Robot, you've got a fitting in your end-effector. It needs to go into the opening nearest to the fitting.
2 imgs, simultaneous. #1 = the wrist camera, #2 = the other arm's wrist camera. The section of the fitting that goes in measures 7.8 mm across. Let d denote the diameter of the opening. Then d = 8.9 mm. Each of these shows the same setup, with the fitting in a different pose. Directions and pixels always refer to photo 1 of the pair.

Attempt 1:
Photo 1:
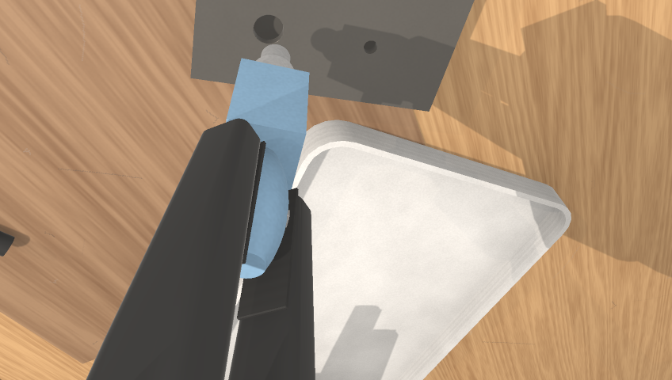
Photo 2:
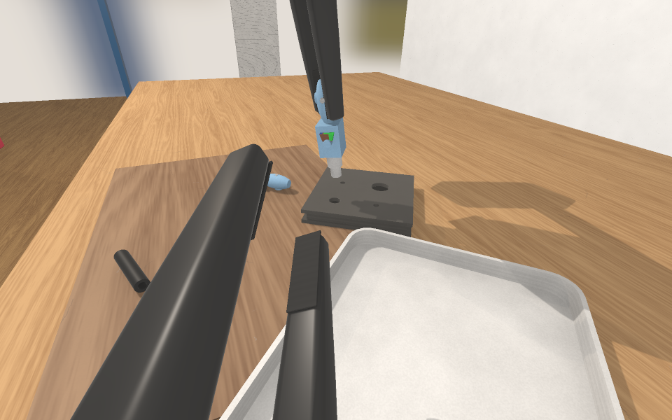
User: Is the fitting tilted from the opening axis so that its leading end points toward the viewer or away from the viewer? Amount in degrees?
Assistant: toward, 3°
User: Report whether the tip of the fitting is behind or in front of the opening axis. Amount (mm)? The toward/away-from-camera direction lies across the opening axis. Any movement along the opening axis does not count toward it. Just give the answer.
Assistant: in front, 1 mm
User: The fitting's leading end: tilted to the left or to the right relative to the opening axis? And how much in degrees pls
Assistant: right, 8°

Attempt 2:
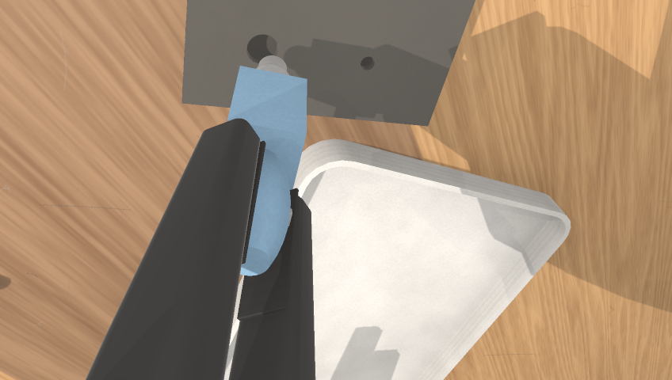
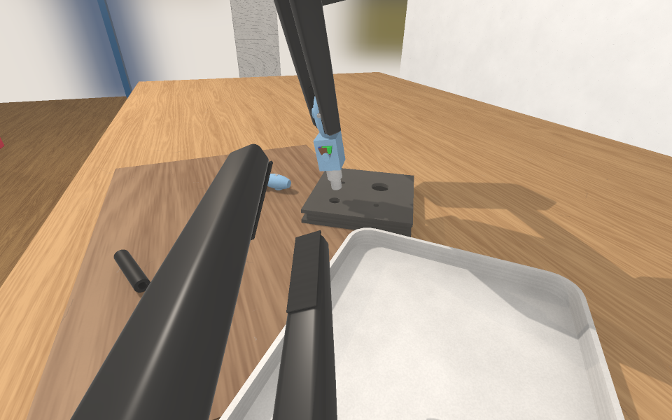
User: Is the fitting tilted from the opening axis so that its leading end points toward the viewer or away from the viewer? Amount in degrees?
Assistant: 0°
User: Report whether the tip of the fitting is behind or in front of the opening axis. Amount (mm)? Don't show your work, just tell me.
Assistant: behind, 1 mm
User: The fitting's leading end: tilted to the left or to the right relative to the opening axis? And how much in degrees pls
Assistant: right, 10°

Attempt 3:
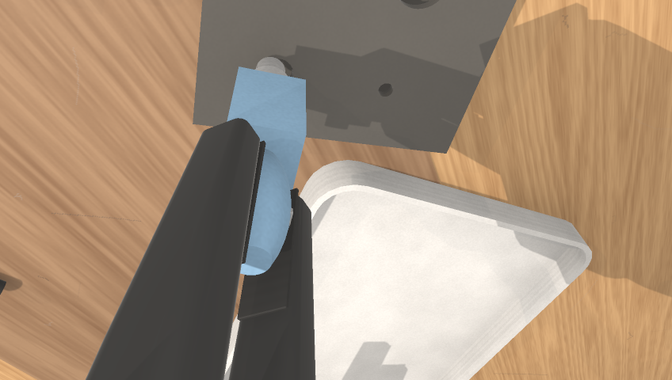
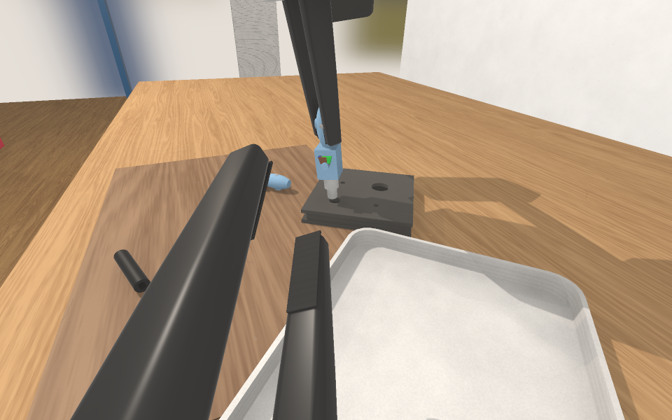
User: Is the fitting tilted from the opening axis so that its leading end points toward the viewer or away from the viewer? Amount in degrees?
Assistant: away, 1°
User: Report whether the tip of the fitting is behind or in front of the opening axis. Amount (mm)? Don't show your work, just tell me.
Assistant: in front, 2 mm
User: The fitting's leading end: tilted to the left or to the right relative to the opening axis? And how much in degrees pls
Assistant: right, 6°

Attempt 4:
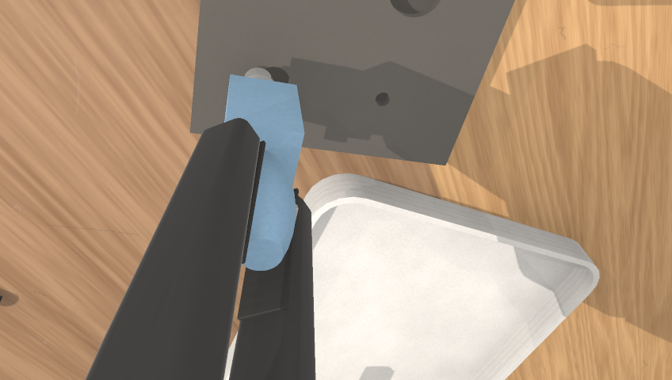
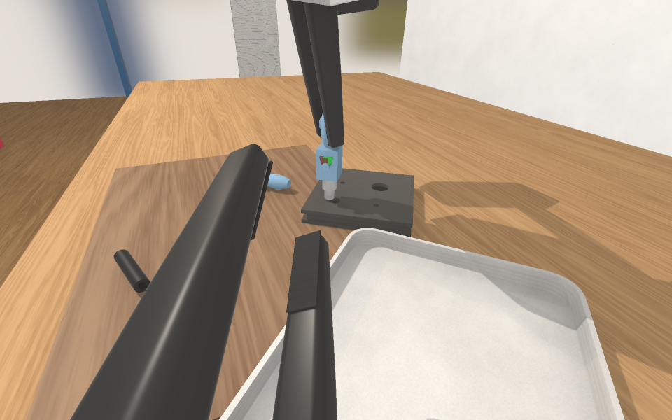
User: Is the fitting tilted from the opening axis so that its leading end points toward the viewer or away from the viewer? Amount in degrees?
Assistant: 0°
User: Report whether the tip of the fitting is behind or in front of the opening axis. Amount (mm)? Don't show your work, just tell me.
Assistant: in front, 1 mm
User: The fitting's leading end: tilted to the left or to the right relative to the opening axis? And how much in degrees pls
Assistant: 0°

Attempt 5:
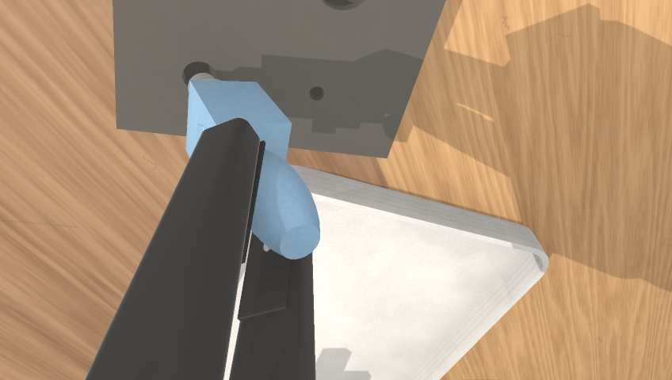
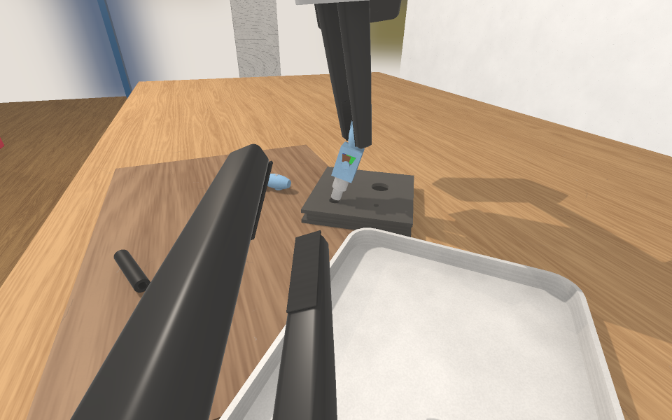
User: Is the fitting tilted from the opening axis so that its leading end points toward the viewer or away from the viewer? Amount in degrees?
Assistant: away, 9°
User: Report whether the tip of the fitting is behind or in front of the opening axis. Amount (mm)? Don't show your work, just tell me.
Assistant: behind, 1 mm
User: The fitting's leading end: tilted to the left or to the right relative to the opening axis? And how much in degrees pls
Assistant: left, 15°

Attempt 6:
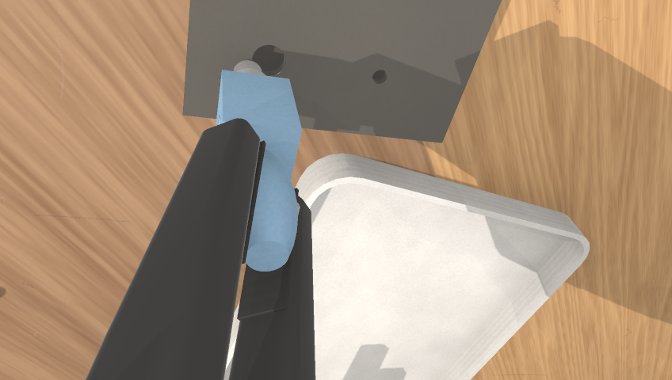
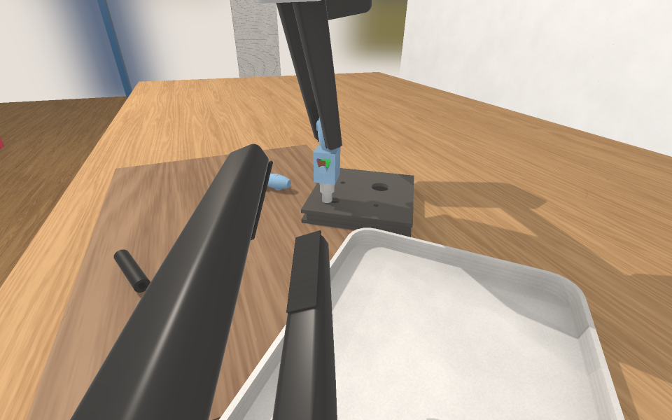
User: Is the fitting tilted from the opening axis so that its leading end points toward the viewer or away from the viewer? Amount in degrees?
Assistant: 0°
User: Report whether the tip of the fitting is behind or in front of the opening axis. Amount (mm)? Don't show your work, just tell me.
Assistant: behind, 2 mm
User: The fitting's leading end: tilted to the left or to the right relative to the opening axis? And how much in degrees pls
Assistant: 0°
